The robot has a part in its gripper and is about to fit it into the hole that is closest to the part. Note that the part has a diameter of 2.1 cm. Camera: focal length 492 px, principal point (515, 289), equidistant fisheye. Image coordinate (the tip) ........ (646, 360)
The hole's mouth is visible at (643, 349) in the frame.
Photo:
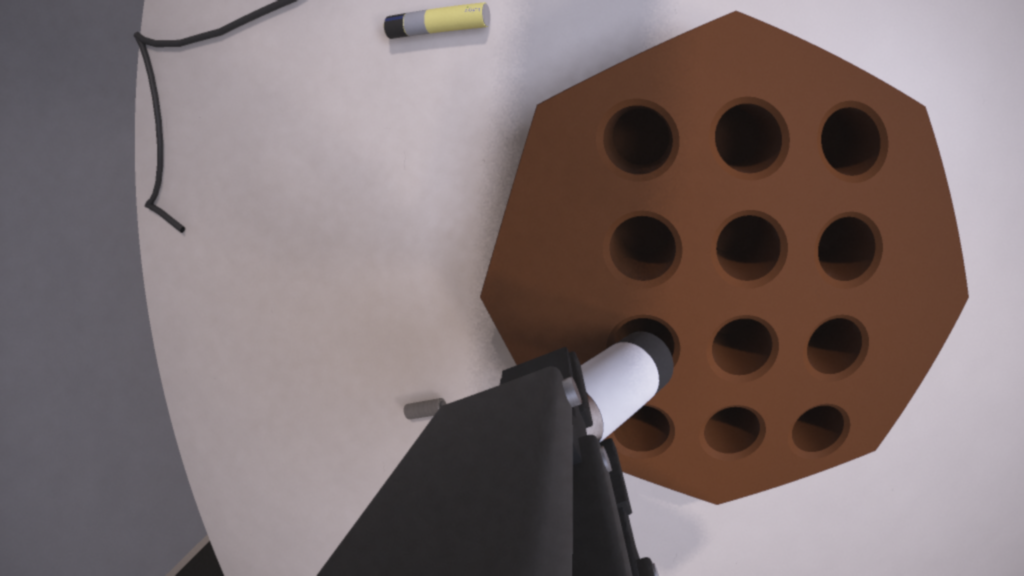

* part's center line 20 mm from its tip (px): (613, 385)
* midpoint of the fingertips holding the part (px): (561, 416)
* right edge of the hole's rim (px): (674, 351)
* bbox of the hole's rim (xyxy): [612, 320, 674, 376]
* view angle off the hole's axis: 26°
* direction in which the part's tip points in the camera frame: [0.68, -0.26, 0.68]
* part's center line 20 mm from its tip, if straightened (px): (643, 391)
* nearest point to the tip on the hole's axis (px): (642, 355)
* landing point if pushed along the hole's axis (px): (646, 354)

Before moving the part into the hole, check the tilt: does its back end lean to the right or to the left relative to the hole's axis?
left

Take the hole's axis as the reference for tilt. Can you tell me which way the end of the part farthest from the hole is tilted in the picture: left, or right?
Left

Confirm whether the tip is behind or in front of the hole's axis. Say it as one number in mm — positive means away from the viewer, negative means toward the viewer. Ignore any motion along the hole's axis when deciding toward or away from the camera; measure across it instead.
1.9
